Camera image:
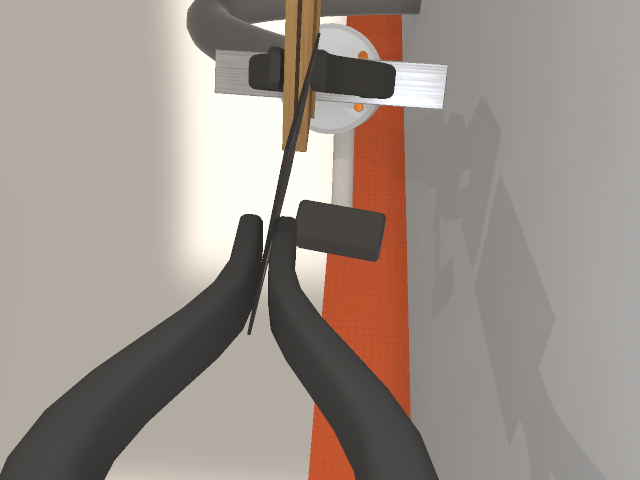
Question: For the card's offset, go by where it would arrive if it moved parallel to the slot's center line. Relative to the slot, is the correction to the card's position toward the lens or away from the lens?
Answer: Toward the lens

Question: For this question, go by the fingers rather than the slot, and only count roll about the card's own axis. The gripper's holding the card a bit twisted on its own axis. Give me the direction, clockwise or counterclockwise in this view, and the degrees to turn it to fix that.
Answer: Counterclockwise, 9°

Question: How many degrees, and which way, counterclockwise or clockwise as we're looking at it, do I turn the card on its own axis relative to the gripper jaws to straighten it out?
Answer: 9 degrees counterclockwise

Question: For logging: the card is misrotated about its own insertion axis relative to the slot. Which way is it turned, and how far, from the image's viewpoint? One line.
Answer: clockwise 9 degrees

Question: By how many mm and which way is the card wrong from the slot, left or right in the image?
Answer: 4.3 mm right

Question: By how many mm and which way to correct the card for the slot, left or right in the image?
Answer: 4.3 mm left

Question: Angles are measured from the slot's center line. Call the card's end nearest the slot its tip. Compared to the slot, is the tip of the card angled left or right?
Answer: Right.
